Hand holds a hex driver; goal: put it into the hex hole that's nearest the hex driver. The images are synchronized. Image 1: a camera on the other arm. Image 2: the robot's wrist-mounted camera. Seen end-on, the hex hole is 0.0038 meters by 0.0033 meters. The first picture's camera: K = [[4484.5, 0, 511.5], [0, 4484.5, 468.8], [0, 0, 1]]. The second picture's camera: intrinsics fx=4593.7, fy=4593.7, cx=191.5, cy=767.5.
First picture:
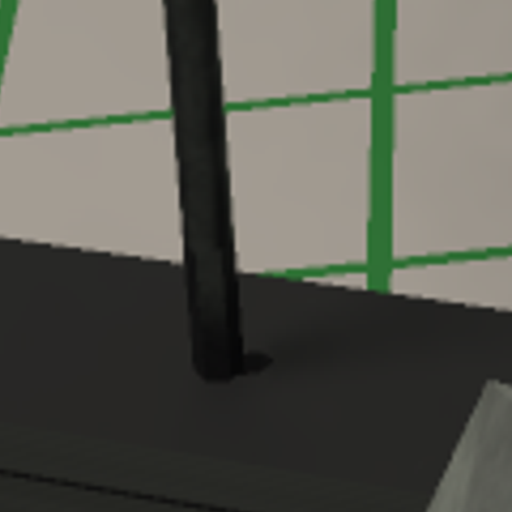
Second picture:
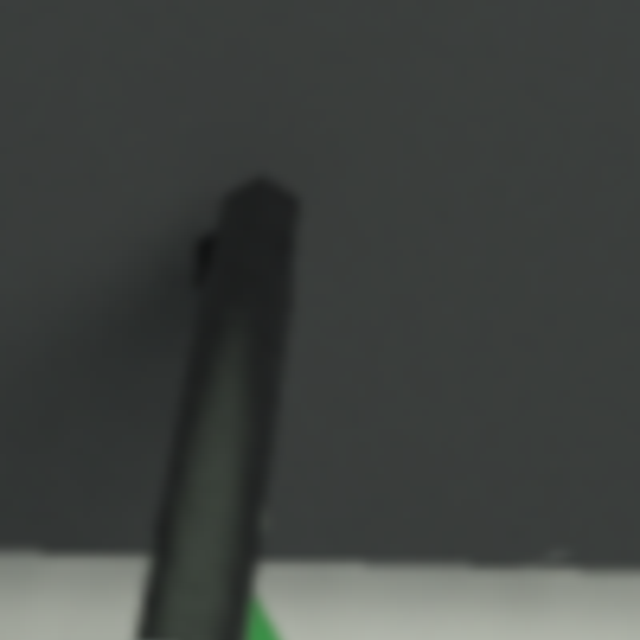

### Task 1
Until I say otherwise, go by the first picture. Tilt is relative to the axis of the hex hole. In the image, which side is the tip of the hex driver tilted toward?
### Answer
Left

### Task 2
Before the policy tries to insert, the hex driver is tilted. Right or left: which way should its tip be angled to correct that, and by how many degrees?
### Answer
Right, 4 degrees

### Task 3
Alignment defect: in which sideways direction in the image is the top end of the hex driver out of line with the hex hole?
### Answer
Right

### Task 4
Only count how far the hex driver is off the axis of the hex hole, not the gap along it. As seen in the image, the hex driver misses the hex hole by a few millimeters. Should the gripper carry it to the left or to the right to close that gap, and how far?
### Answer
To the right, 1.9 mm

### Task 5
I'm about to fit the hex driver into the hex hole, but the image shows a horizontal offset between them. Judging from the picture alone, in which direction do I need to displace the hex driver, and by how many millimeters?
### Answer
Right, 1.9 mm.

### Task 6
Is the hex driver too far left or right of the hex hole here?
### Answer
left

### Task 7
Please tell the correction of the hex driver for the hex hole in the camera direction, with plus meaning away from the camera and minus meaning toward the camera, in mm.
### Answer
+1.2 mm

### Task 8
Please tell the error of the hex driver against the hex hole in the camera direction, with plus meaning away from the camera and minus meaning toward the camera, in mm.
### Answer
-1.2 mm

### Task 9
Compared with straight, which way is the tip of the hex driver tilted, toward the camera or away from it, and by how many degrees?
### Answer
Away from the camera, 3°

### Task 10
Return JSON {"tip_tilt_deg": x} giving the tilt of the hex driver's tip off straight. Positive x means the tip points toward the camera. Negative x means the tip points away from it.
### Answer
{"tip_tilt_deg": -3}
